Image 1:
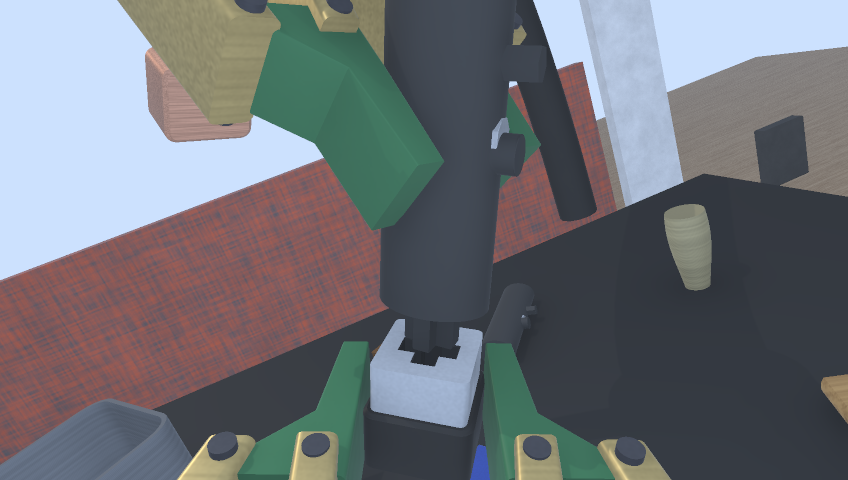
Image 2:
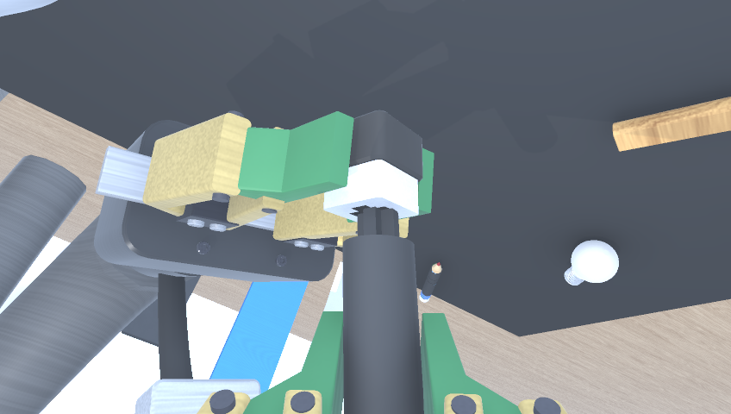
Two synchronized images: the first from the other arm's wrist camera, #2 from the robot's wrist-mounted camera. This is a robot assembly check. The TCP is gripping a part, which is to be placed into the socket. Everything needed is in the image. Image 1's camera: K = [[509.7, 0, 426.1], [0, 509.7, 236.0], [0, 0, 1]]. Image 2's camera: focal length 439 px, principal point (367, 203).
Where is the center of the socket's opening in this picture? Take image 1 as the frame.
(429, 347)
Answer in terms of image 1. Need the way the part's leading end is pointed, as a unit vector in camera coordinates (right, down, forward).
[-0.04, 0.95, 0.31]
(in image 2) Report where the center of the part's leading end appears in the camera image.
(377, 212)
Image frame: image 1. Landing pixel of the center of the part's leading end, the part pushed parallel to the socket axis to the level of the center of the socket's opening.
(431, 342)
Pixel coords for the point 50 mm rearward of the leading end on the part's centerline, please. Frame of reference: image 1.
(444, 92)
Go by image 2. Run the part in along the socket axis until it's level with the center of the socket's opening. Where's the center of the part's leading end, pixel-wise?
(377, 210)
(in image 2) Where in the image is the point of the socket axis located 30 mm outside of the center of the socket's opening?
(370, 324)
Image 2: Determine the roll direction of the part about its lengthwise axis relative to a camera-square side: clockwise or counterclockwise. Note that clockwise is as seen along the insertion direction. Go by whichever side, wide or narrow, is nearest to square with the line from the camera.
counterclockwise
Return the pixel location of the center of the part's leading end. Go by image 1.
(431, 339)
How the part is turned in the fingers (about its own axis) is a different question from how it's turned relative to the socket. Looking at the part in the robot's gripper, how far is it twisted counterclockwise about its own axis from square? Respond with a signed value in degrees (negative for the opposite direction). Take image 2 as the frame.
+24
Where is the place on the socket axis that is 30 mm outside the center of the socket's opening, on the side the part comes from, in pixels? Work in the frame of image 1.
(434, 208)
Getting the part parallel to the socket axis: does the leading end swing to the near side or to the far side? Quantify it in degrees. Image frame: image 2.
near side, 2°
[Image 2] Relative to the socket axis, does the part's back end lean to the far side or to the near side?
near side
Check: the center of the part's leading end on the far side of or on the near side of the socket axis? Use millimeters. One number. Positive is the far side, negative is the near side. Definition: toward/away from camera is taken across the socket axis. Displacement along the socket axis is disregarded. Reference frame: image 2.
-1.4
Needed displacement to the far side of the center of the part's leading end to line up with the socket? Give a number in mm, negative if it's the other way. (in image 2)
+1.4
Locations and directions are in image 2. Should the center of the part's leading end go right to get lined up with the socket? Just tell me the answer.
no
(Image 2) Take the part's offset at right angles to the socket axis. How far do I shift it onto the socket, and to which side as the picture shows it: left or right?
1.7 mm to the left
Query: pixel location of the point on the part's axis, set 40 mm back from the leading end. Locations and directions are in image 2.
(383, 368)
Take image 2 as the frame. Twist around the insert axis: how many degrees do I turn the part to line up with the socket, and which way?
11°, counterclockwise
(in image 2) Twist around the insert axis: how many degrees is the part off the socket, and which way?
11°, clockwise
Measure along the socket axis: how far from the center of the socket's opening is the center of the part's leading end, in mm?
0.6 mm
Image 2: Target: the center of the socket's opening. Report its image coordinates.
(371, 212)
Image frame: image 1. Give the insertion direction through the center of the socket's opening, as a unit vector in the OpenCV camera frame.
[-0.03, 0.94, 0.35]
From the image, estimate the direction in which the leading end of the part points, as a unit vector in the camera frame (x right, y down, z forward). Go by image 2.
[-0.03, -0.94, 0.33]
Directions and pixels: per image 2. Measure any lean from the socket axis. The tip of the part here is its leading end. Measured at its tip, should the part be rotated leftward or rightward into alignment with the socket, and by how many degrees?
Rightward, 2°
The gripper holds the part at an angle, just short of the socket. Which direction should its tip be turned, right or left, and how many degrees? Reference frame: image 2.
Right, 2 degrees
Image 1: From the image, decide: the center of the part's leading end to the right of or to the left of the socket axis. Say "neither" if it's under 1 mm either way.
neither
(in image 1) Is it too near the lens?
No
